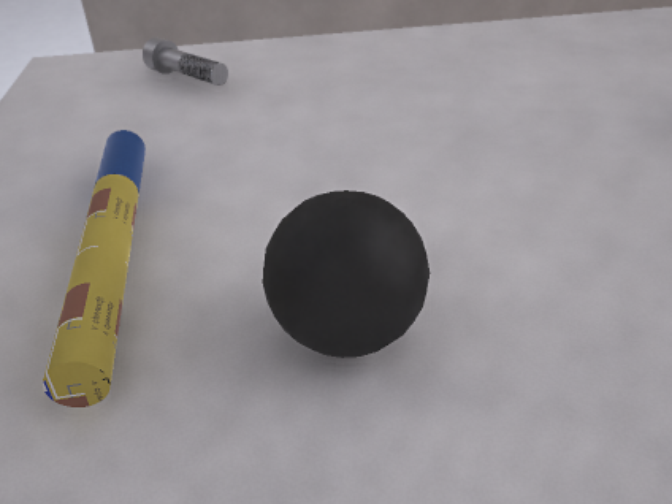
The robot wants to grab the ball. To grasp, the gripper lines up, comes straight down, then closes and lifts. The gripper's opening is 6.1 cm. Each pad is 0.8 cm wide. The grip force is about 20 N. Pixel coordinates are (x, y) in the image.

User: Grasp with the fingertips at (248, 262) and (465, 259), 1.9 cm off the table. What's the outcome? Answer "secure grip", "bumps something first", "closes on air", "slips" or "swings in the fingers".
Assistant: secure grip
